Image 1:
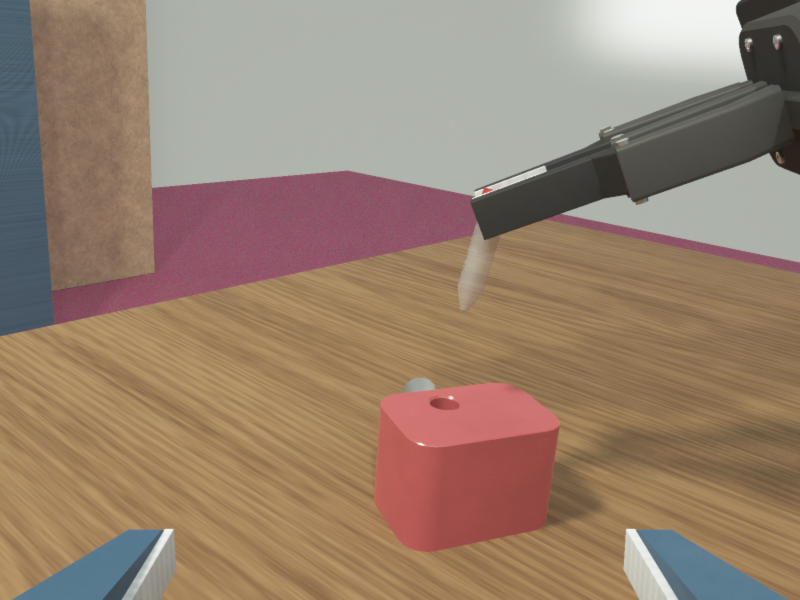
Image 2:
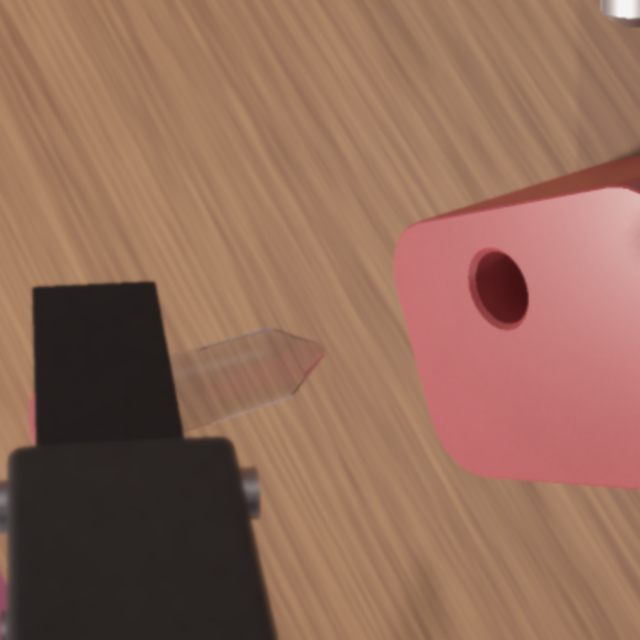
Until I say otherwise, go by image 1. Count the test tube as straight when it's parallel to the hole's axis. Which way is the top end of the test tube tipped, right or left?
It's tipped right.
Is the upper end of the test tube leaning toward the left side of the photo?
No
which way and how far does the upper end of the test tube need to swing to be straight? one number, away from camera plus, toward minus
-11°
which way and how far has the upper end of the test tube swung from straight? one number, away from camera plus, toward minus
+11°
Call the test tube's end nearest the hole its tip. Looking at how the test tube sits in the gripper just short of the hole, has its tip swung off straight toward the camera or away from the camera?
Its tip has swung 11° toward the camera.
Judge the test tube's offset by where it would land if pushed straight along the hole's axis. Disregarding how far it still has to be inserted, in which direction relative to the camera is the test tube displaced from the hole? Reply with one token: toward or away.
away
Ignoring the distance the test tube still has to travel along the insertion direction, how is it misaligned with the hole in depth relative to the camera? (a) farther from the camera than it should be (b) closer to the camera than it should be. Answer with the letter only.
a
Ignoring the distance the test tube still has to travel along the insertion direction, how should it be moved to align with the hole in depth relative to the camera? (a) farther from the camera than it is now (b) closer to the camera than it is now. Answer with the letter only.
b
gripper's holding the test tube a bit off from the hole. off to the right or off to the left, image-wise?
to the right
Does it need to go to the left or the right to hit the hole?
left
